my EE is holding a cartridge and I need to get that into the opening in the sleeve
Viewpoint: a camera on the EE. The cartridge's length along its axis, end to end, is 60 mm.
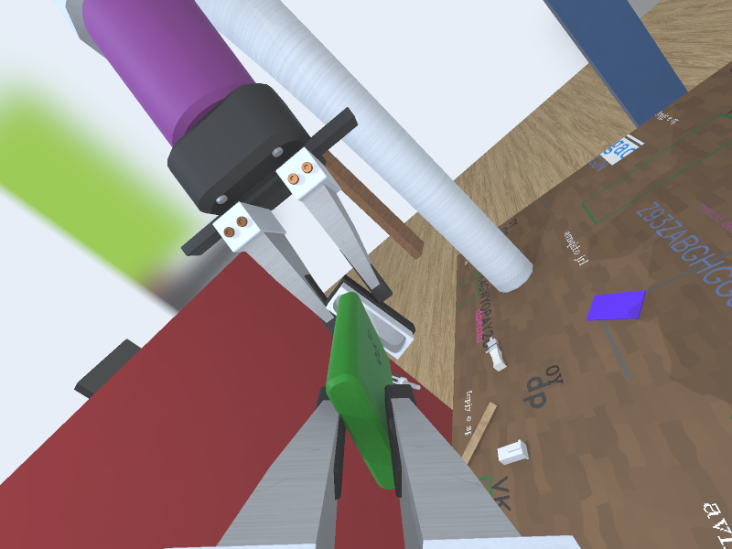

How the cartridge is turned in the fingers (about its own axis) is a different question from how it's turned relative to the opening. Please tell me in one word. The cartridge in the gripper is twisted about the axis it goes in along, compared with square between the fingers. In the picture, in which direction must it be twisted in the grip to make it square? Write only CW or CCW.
CW
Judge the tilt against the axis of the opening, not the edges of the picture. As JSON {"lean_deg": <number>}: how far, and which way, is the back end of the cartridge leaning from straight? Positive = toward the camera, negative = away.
{"lean_deg": -8}
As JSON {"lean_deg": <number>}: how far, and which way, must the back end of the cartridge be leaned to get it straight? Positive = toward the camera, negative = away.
{"lean_deg": 8}
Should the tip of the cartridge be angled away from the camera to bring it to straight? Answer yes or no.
yes
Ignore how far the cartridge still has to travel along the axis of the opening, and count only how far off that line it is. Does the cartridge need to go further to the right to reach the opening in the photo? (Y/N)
Y
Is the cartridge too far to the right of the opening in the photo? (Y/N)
N
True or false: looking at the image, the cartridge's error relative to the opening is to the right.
False
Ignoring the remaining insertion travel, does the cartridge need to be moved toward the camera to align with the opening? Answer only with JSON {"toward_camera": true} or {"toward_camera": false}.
{"toward_camera": false}
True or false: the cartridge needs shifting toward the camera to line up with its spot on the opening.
False
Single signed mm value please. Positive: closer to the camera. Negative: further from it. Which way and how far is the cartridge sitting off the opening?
1
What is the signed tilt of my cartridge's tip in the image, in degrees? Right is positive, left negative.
-4°
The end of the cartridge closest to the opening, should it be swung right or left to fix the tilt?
It should be swung right.
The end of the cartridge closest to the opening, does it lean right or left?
It leans left.
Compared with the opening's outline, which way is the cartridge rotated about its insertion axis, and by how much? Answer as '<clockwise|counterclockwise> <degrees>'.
clockwise 30
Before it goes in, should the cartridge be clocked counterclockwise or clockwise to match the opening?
counterclockwise
